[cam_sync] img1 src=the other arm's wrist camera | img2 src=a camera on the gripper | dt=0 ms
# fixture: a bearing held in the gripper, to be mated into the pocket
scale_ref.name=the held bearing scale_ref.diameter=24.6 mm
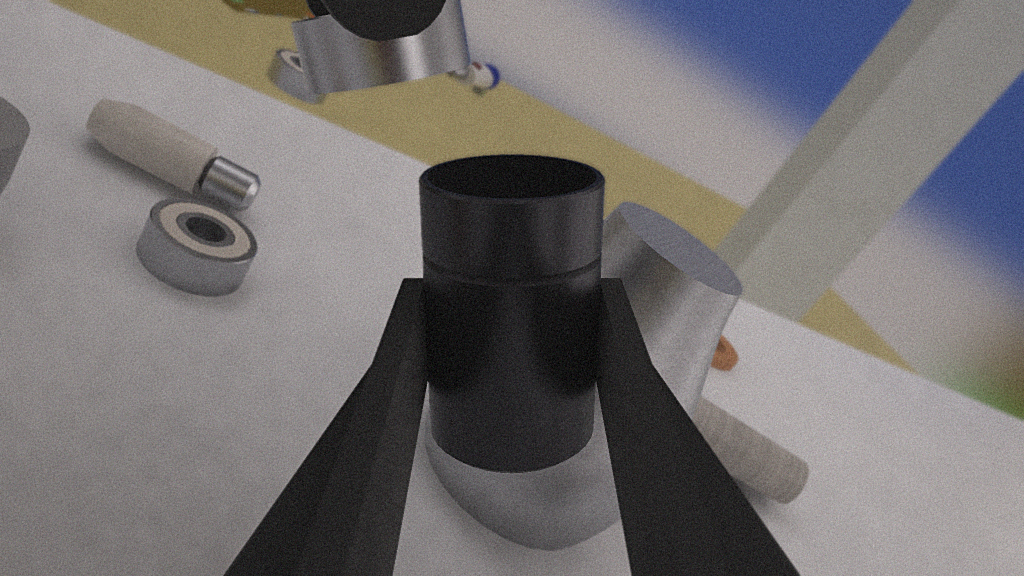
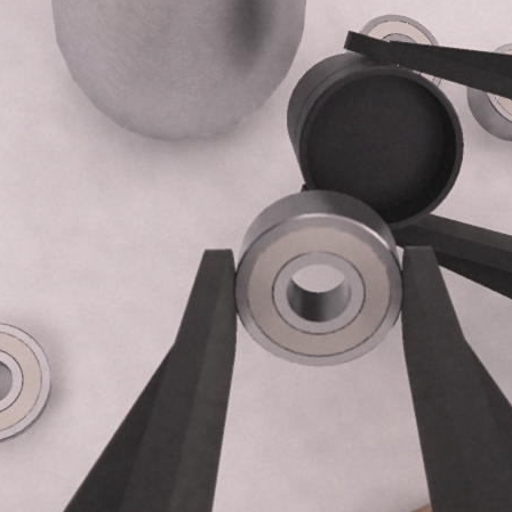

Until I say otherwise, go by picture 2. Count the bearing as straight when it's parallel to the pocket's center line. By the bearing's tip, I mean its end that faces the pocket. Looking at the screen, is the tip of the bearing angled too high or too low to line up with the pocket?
Too high
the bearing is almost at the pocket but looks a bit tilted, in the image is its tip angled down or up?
its tip is angled up.
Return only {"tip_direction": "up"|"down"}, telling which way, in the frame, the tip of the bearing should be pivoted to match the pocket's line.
{"tip_direction": "down"}
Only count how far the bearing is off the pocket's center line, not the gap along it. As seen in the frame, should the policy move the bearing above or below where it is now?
Above
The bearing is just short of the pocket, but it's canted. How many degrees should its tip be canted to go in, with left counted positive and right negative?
+4°
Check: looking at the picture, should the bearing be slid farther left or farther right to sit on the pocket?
Farther right
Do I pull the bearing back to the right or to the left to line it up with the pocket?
right
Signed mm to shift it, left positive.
-11.5 mm
